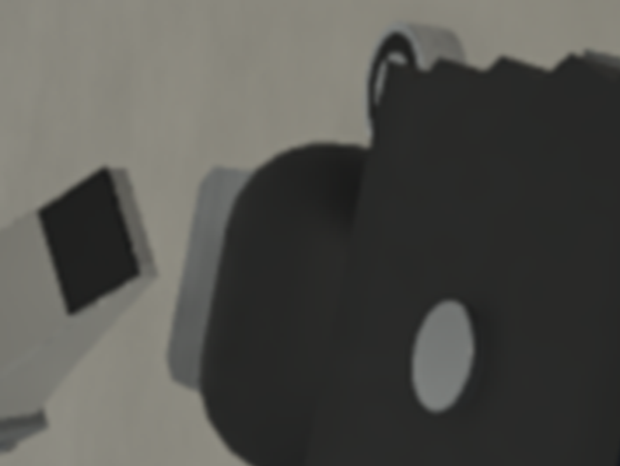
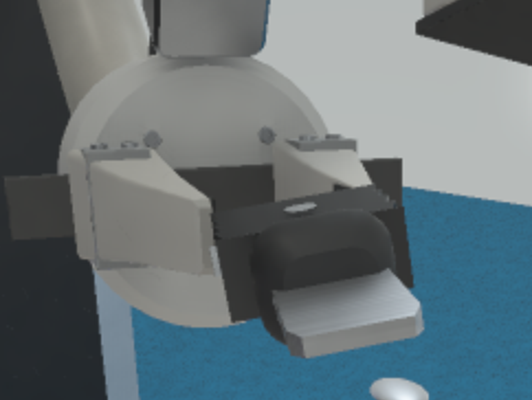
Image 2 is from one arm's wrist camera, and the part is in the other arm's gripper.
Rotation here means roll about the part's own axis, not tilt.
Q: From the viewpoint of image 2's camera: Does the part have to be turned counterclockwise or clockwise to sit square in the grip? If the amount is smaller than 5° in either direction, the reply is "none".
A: Clockwise
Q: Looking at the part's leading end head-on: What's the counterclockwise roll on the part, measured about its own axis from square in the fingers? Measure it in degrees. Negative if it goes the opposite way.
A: 8
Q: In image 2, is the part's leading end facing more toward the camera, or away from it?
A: Toward
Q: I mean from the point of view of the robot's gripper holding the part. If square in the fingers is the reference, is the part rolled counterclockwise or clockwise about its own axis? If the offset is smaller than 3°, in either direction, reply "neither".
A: Clockwise
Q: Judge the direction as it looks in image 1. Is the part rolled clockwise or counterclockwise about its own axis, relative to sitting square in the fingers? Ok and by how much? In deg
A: Clockwise, 8°
